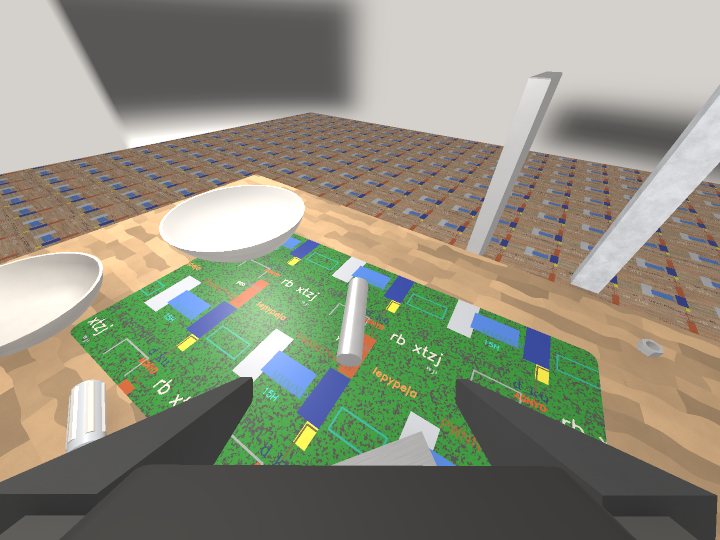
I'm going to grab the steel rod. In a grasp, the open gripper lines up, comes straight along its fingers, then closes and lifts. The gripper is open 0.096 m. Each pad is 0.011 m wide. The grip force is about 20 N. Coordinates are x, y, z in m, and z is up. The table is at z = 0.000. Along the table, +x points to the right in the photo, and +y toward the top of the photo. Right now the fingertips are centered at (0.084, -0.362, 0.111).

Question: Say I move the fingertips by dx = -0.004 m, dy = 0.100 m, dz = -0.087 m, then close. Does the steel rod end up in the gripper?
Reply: No.

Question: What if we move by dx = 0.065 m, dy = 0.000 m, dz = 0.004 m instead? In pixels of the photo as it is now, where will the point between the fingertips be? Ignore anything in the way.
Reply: (493, 387)

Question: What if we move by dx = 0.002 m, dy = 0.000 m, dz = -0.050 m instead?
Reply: (357, 426)

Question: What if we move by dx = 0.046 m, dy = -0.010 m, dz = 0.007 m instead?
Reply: (463, 407)

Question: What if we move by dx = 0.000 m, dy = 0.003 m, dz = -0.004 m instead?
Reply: (354, 386)
